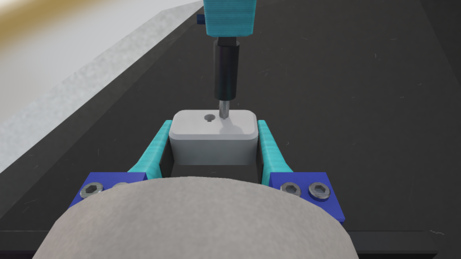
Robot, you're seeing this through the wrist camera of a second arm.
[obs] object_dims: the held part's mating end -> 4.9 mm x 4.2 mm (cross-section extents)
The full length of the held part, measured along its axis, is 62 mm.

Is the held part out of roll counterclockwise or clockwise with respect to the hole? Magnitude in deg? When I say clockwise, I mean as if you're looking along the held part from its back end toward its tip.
Unclear from this view: somewhere between 22.0° clockwise and 14.0° counterclockwise. A closer look or another angle would help.
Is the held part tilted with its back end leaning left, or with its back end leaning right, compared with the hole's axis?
right
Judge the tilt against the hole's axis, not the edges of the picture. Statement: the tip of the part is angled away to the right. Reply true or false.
false
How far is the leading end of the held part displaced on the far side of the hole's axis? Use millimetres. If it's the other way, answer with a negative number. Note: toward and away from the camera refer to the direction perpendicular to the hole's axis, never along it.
0
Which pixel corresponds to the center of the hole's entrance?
(209, 117)
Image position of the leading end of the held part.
(223, 115)
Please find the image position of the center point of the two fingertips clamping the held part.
(228, 30)
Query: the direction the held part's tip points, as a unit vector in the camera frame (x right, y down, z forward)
[-0.05, 0.78, 0.63]
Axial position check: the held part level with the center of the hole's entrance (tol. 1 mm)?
yes
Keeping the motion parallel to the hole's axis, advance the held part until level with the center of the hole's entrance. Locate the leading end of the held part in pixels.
(223, 116)
